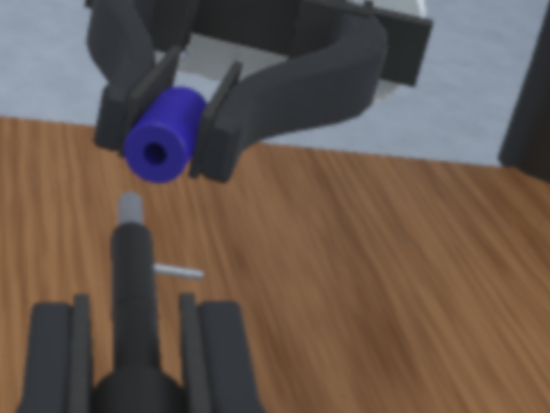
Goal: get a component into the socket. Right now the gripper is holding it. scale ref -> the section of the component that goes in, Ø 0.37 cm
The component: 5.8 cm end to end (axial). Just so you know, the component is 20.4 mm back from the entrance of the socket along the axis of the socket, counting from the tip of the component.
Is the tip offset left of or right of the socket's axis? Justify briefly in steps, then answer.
Tip at [129, 201], socket at [154, 153]
Gap along the axis ≈ 20.4 mm
Pushed straight in, it lands at [158, 158]
Its miss has a component of 4.3 px right
Scale that way ≈ 5.72 px/mm
Offset = 4.3 / 5.72 = 0.8 mm
Answer: Right
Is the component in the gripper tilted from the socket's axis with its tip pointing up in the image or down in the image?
Up
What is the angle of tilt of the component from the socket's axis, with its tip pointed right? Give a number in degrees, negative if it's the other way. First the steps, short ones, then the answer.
Tip at [129, 201]
30 mm back along its center line: [135, 323]
If it were straight, that would be at [72, 288]
The difference has a component of 61.7 px right
At about 7.68 px/mm, that's 61.7 / 7.68 = 8.0 mm
Its rear end leans asin(8.0 / 30) = 15° that way, so its tip points left
Answer: -15
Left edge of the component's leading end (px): [117, 201]
